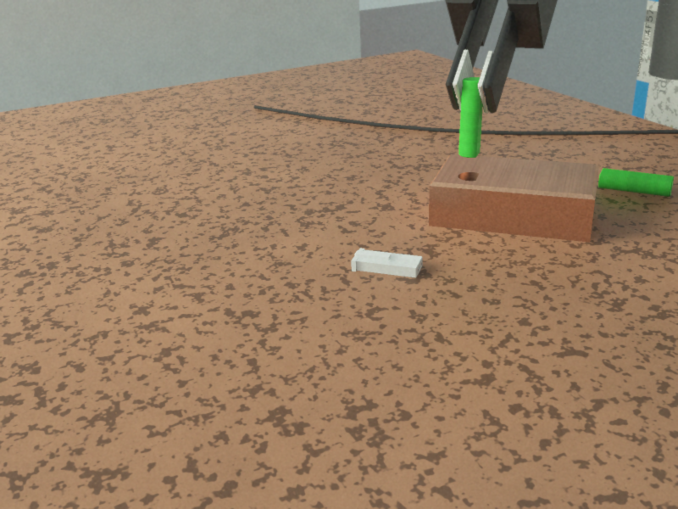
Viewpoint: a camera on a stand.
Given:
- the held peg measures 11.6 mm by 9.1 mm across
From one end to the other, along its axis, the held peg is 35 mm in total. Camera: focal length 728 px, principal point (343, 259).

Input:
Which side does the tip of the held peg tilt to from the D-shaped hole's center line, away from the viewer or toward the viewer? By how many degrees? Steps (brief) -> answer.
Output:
If it were straight, the held peg would be seen about 71° from end-on
It's seen about 75° from end-on
Its back end leans 75 - 71 = 4° away from the viewer, so its tip points toward the viewer
Answer: 4 deg toward
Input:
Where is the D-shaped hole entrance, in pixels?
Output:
(470, 176)
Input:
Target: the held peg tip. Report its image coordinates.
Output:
(471, 155)
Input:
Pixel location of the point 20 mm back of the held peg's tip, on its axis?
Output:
(473, 112)
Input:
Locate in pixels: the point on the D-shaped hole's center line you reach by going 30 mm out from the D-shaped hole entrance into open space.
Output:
(472, 114)
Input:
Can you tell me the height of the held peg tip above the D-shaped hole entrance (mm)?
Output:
10.7
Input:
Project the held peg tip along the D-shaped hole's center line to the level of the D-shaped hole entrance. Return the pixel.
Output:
(470, 176)
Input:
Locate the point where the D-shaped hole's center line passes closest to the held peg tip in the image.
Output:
(471, 154)
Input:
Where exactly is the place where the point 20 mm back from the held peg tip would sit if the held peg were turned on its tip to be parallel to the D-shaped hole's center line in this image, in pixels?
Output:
(472, 113)
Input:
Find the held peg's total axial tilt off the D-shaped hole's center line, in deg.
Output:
5
